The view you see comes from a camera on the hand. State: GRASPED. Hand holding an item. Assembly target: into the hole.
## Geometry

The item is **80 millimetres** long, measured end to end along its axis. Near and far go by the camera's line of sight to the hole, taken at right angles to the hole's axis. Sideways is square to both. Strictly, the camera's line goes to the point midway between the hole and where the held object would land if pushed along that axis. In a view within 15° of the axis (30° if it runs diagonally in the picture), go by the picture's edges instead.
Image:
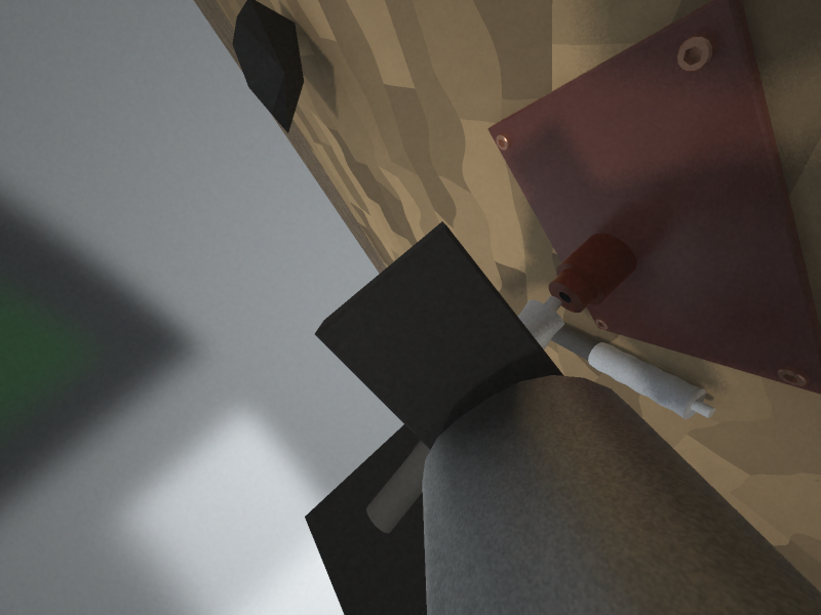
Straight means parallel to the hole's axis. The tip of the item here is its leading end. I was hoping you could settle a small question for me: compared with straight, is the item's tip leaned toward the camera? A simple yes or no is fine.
Yes

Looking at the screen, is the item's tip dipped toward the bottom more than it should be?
No

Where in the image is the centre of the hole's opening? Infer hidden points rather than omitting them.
(565, 297)

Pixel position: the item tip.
(556, 300)

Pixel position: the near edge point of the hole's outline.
(567, 295)

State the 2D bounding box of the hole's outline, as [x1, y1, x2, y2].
[559, 292, 571, 302]

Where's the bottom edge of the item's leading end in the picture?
(562, 304)

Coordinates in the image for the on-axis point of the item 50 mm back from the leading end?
(448, 433)

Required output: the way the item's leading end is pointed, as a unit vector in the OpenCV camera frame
[0.65, -0.75, 0.09]

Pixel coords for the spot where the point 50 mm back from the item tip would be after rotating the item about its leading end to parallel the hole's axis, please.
(430, 417)

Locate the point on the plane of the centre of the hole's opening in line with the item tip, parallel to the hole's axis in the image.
(562, 294)
